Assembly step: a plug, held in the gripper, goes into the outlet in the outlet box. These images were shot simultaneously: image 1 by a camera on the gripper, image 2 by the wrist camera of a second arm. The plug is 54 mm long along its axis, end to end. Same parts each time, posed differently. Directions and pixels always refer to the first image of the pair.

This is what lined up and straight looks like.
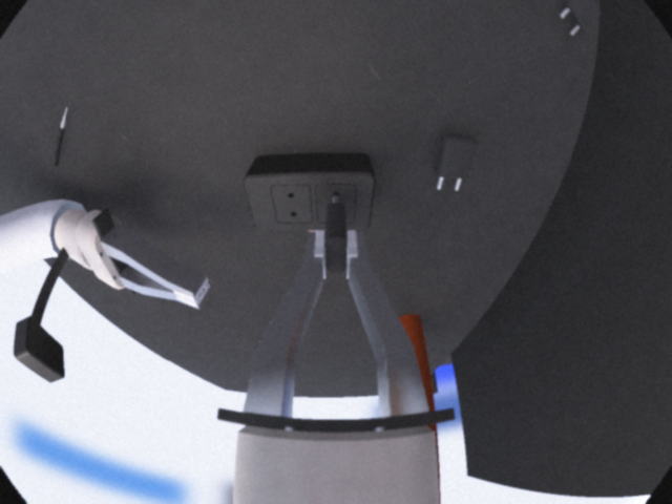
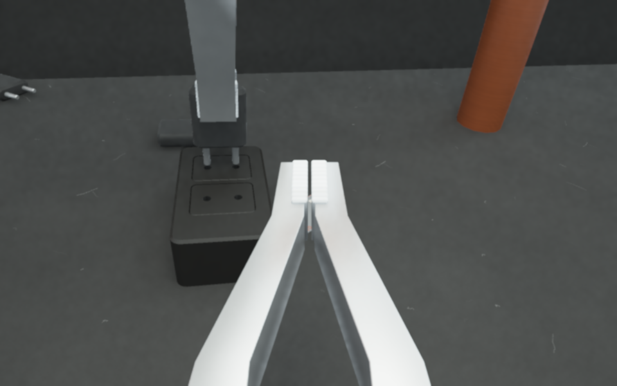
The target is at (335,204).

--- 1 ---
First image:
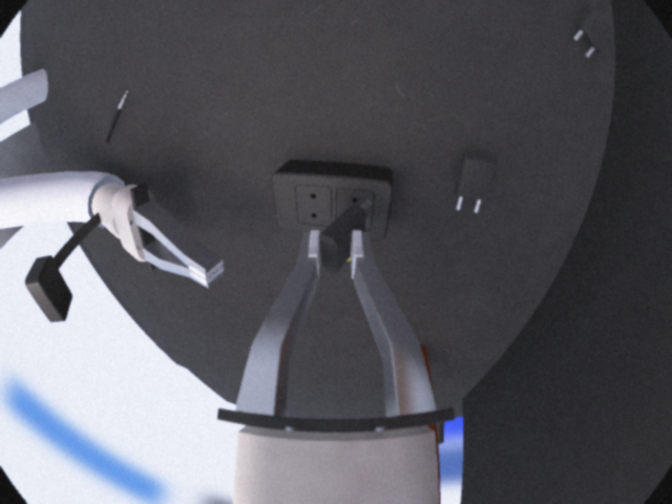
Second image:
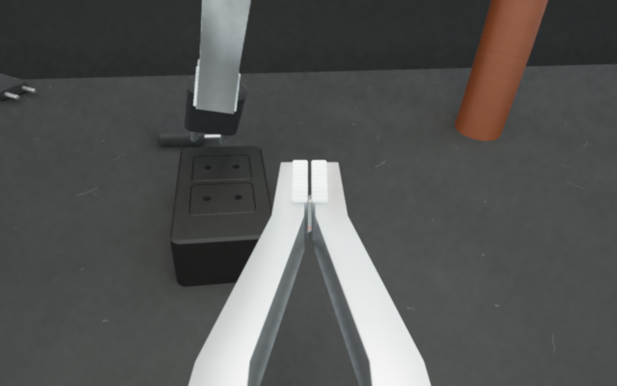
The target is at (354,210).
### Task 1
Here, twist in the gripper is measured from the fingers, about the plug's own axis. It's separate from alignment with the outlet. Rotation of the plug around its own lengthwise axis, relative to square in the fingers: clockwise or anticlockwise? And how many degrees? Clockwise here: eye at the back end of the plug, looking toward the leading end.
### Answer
4° anticlockwise
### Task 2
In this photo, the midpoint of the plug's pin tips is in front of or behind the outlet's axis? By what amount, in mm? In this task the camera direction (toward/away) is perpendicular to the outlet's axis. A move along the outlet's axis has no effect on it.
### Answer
9.7 mm in front
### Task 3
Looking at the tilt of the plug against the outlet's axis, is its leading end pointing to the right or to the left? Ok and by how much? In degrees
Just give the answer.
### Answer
23° right
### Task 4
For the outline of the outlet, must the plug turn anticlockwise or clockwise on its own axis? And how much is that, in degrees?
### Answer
0°
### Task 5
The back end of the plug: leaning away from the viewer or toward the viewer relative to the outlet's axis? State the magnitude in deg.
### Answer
13° away
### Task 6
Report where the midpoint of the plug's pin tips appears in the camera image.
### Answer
(368,211)
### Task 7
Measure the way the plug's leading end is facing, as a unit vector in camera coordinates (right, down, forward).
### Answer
[0.57, -0.63, 0.52]

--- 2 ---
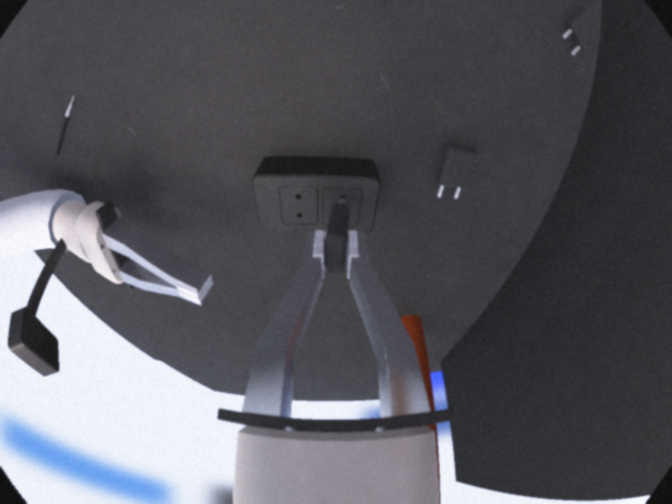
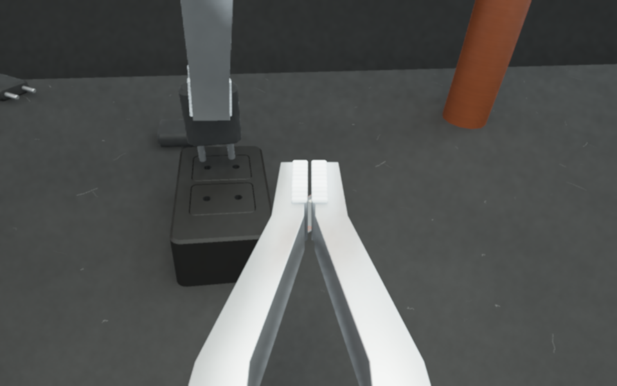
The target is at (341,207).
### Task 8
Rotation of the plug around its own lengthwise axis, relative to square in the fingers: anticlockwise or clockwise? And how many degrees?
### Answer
2° clockwise
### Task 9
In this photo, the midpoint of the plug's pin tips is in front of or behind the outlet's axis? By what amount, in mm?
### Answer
2.6 mm in front
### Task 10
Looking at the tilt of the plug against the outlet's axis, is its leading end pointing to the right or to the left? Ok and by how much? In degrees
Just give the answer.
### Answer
6° right
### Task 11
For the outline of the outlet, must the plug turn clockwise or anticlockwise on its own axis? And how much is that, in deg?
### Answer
1° clockwise
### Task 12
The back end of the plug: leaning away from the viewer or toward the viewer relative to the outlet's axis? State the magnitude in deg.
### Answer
3° toward
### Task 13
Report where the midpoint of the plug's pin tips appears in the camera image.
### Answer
(341,209)
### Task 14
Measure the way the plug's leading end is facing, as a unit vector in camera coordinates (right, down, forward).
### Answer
[0.10, -0.69, 0.72]

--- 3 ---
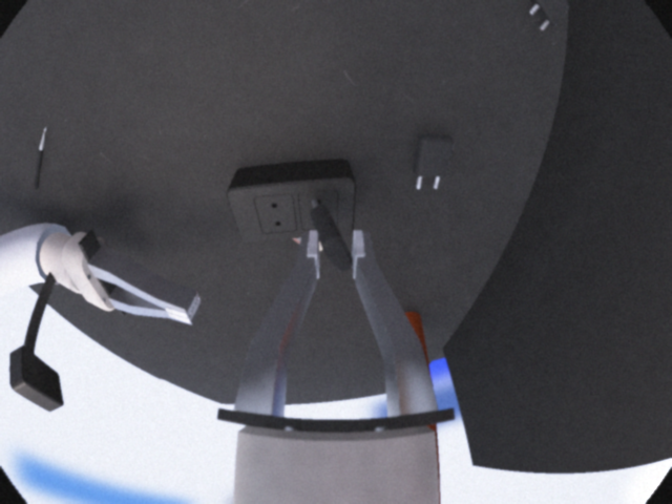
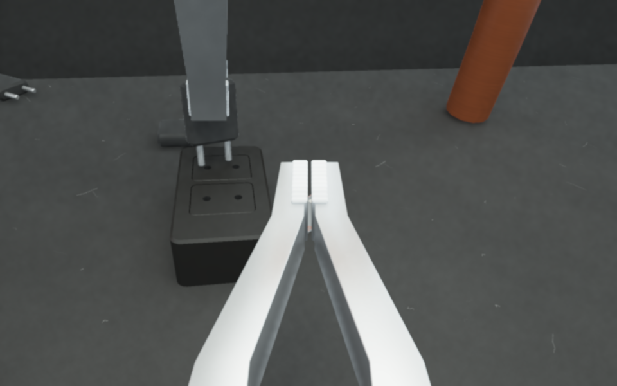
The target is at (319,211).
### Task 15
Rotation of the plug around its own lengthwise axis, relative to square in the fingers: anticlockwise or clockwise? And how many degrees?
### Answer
21° anticlockwise
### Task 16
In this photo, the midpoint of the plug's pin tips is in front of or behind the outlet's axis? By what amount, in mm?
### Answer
4.1 mm in front
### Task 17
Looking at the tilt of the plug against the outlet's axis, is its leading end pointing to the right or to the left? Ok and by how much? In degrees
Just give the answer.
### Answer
11° left
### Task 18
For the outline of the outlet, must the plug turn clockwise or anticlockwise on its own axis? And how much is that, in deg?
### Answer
21° clockwise
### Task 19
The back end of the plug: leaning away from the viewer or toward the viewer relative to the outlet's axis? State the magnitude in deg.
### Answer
2° toward
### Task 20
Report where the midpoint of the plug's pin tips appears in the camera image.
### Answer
(318,210)
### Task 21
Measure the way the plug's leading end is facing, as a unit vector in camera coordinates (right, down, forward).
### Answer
[-0.30, -0.67, 0.68]

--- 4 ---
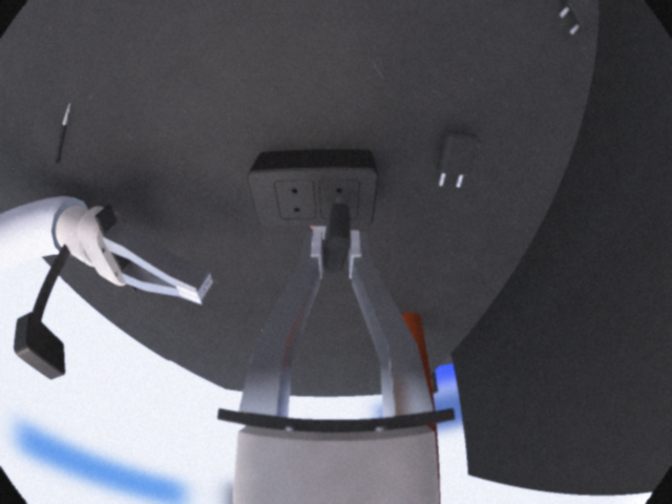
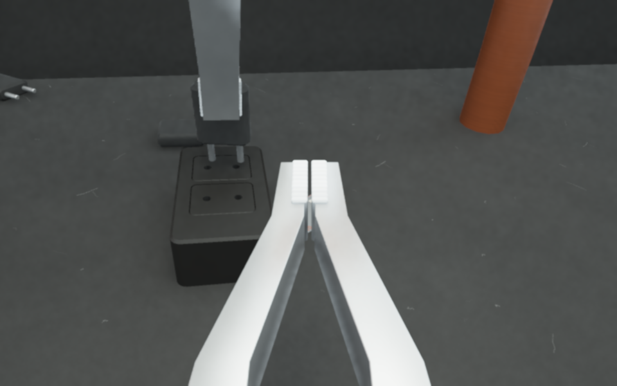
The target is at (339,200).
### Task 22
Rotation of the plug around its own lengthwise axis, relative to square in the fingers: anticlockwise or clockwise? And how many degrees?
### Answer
11° clockwise
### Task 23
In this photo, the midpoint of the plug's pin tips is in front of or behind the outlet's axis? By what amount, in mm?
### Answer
3.3 mm behind
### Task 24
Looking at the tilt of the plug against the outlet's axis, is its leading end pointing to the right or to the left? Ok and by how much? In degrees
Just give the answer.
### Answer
1° right
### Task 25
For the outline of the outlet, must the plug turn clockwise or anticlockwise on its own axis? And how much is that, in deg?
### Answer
11° anticlockwise
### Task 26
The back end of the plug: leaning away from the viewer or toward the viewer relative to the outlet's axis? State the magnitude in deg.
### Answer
2° toward
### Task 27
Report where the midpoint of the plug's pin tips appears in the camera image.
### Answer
(337,208)
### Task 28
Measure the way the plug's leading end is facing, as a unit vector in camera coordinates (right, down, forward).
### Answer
[0.02, -0.72, 0.70]
